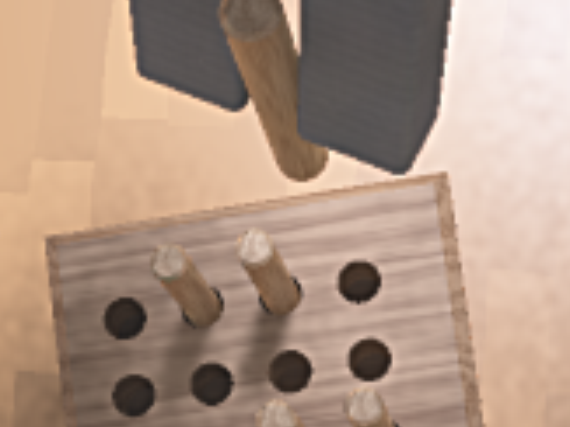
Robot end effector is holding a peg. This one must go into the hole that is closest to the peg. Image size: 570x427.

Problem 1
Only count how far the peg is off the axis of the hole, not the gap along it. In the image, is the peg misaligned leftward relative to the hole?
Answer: No
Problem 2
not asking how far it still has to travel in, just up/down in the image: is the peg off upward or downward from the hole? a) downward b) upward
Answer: b
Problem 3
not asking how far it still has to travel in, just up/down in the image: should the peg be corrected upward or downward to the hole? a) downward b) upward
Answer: a
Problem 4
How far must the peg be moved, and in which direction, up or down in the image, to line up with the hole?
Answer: 2 mm down
